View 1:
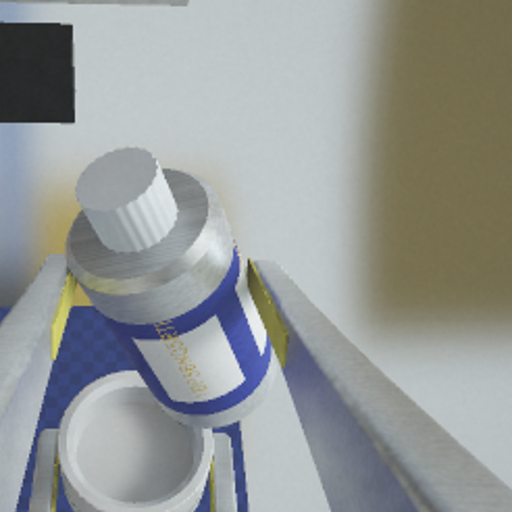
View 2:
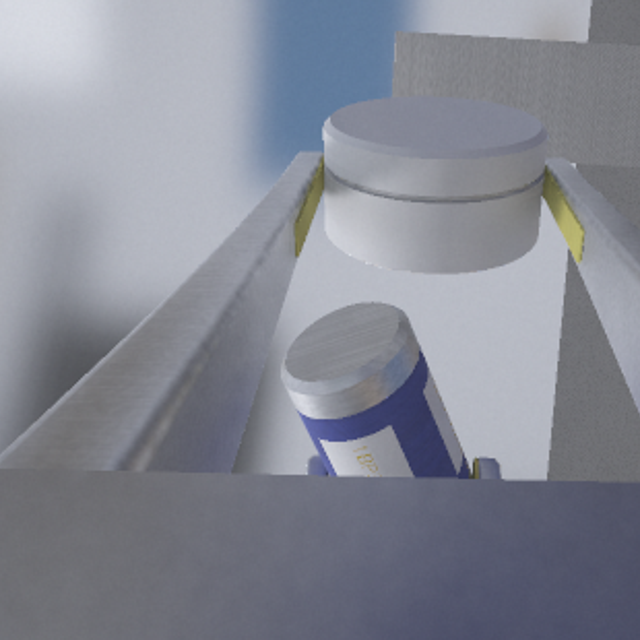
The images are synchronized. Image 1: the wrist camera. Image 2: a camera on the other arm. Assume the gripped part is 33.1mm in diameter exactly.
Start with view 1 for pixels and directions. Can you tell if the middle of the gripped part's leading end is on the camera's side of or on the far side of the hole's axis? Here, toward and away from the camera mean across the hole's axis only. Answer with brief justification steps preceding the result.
View 1: leading end at (214, 372), hole at (135, 438)
View 2: leading end at (341, 338), hole at (431, 225)
Let g be the gap along the axis, d the offset away from view 1's camera, and s the offset to the right in view 1
s ≈ 19.4 mm
In view 1 it looks 17.5 mm out along the axis: 0.4 g + 0.91 d - 0.11 s = 17.5
In view 2 it looks 27.9 mm out along the axis: 0.92 g - 0.39 d + 0.07 s = 27.9
Solving: g = 32.0 mm, d = 7.5 mm
Final answer: Far side
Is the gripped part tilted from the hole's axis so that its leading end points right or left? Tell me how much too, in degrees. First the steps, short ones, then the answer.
Leading end at (214, 372)
50 mm back along its center line: (154, 253)
If it were straight, that would be at (241, 251)
The difference has a component of 86.5 px left
At about 4.86 px/mm, that's 86.5 / 4.86 = 17.8 mm
Its rear end leans asin(17.8 / 50) = 21° that way, so its leading end points right
Final answer: Right, 21°
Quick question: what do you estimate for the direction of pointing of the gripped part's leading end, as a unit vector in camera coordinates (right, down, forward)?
[0.33, 0.62, 0.71]
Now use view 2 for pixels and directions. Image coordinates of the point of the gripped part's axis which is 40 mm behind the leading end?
(398, 462)
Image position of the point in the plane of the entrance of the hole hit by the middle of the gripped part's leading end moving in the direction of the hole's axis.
(340, 215)
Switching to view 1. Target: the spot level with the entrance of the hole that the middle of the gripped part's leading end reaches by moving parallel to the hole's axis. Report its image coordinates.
(203, 425)
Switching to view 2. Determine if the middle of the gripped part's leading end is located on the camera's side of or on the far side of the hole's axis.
Far side
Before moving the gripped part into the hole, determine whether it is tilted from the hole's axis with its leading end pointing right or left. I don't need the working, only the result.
Left
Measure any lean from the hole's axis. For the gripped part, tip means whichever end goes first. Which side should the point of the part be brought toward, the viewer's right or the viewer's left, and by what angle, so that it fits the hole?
The viewer's right, 21°
